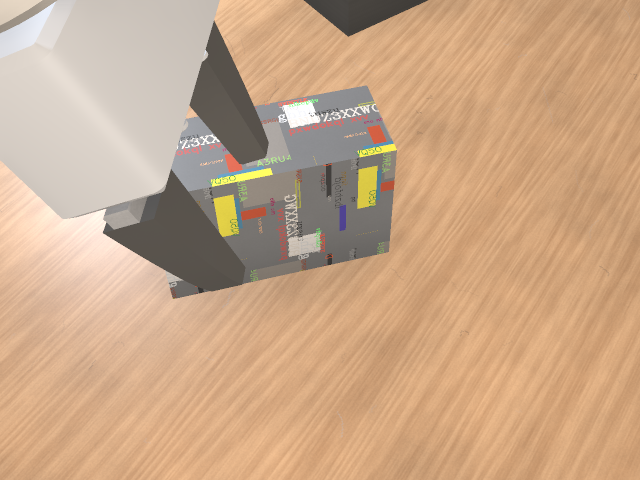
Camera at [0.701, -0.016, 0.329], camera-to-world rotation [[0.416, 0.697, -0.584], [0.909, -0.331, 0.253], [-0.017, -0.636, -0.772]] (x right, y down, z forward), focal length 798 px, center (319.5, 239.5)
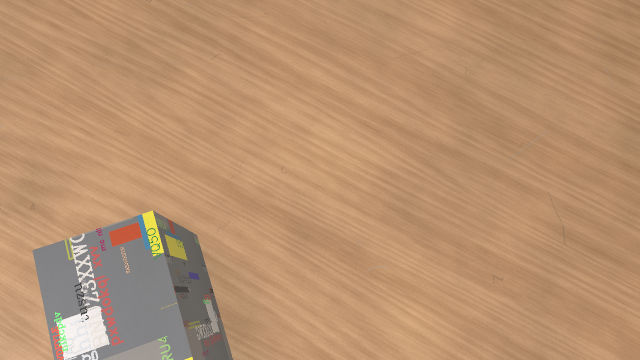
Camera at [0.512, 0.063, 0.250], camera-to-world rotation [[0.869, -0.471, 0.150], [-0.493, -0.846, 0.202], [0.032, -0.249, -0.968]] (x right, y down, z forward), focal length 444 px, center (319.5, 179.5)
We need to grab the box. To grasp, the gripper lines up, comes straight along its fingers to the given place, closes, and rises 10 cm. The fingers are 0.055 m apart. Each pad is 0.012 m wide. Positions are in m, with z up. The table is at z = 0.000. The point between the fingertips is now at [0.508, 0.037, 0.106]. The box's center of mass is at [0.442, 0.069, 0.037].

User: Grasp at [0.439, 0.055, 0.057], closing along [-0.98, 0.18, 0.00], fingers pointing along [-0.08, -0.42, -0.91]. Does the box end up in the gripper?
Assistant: Yes.
